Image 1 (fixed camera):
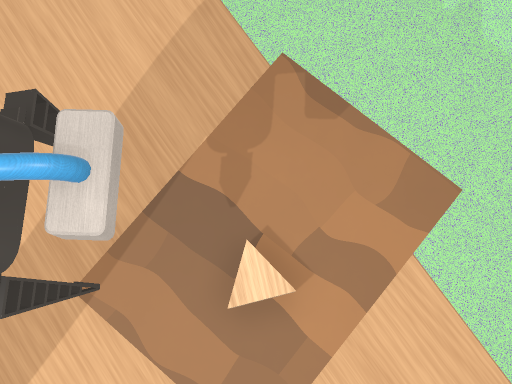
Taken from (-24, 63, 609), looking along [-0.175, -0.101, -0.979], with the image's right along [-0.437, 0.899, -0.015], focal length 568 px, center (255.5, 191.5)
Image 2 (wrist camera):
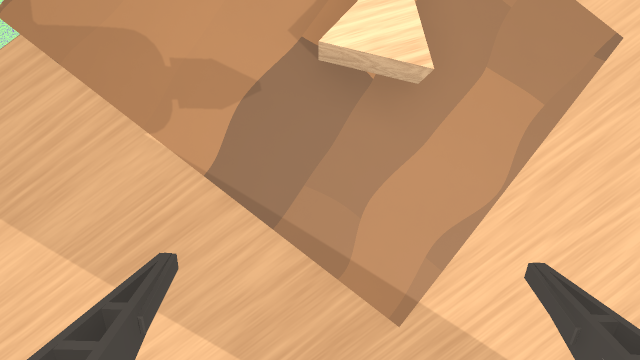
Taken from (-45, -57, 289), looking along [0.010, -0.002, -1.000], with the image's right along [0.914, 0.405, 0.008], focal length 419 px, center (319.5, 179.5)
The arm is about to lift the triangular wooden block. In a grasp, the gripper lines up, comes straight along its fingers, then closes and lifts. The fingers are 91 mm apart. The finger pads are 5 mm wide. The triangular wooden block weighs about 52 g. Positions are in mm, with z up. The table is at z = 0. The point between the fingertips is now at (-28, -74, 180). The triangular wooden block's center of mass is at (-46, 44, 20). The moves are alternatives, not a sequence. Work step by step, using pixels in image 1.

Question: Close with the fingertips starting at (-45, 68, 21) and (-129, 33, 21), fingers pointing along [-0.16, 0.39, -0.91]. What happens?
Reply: Open fingertips: (277, 291) and (282, 204)
Their height above the table: 21 mm
Way in: a finger hits the triangular wooden block at (267, 293).
Answer: A finger hits the triangular wooden block on the way in.

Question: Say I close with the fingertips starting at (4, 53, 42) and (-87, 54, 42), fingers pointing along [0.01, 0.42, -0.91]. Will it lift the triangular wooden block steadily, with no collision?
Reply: Open fingertips: (243, 330) and (284, 246)
Their height above the table: 42 mm
Way in: clear.
Between the pads: nothing. They close 1 mm short of it.
Answer: No.
